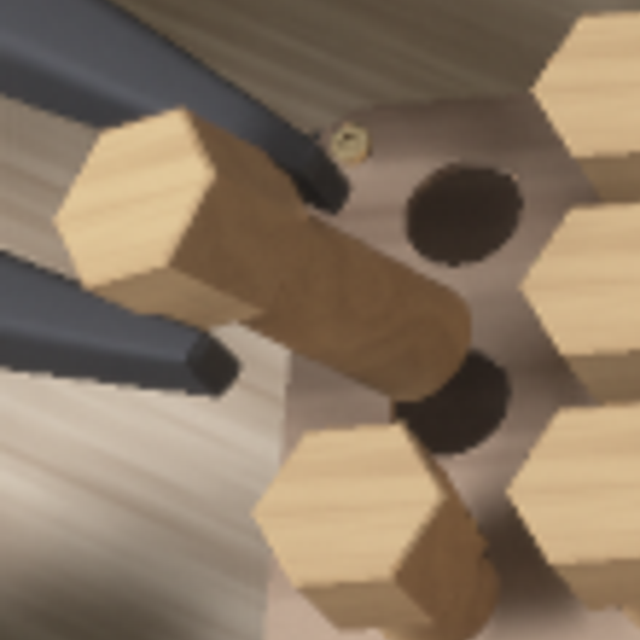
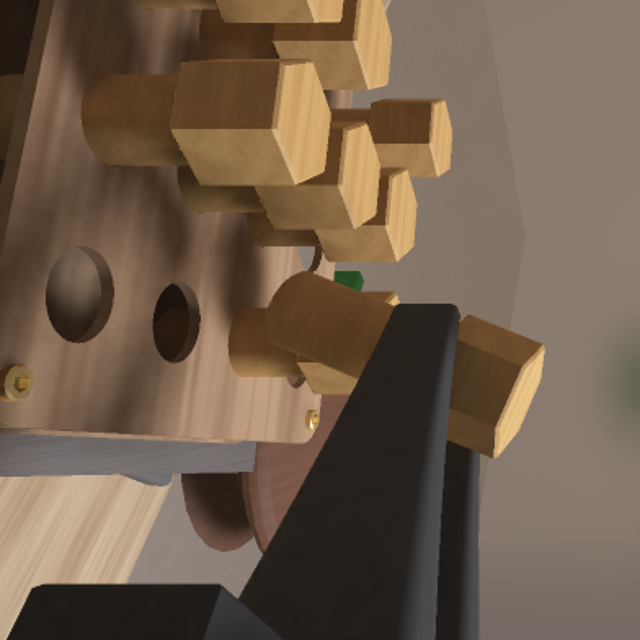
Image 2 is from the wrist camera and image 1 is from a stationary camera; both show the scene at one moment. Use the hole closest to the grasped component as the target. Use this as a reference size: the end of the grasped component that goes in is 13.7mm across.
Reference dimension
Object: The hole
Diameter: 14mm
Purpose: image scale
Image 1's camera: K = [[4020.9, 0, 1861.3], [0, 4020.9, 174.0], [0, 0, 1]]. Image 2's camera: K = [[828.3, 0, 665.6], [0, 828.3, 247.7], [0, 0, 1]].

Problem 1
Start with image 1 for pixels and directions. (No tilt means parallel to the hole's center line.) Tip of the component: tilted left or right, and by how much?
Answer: Right by 22°
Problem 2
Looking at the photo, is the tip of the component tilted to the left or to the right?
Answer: To the right.
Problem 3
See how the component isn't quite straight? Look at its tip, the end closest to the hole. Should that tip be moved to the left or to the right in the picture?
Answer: Left
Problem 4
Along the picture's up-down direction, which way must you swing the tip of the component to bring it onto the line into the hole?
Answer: Downward
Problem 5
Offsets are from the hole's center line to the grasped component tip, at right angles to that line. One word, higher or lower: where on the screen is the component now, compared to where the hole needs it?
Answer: lower
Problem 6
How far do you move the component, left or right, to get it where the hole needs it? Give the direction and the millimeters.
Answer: 3 mm left
